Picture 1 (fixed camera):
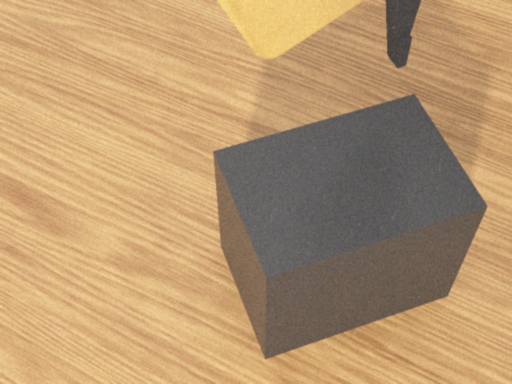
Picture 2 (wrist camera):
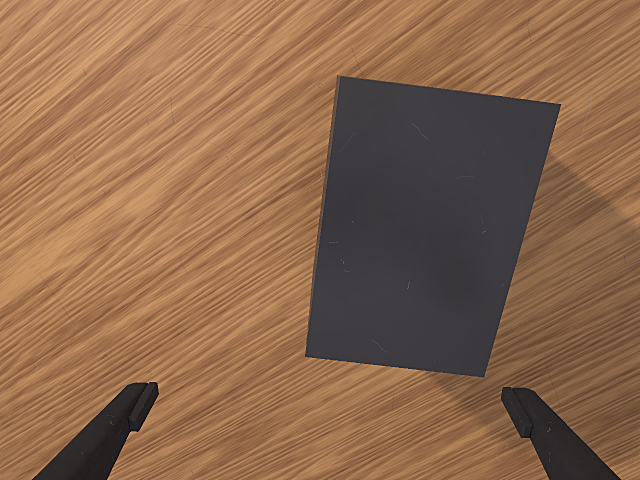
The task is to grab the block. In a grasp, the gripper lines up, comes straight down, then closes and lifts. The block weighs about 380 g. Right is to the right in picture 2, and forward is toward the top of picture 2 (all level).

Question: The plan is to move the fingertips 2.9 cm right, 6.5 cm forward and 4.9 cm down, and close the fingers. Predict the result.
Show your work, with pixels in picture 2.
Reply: Open fingertips: (273, 129) and (564, 130)
Their height above the table: 5.4 cm
Way in: clear.
The fingers overlap it by 2.1 cm from their tips.
Width at the pads: 6.1 cm
Once gripped, the pads press on it about 5° from head-on.
Weight: about 380 g
Center of mass: (402, 209), 3.2 cm horizontally from the middle of where it's gripped
The pads can hold that.
Answer: It's held firmly, and lifts cleanly.

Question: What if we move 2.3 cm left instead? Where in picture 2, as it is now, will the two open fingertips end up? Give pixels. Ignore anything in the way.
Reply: (76, 386) and (416, 391)

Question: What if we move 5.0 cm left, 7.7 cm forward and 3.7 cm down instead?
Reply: (6, 93) and (322, 93)
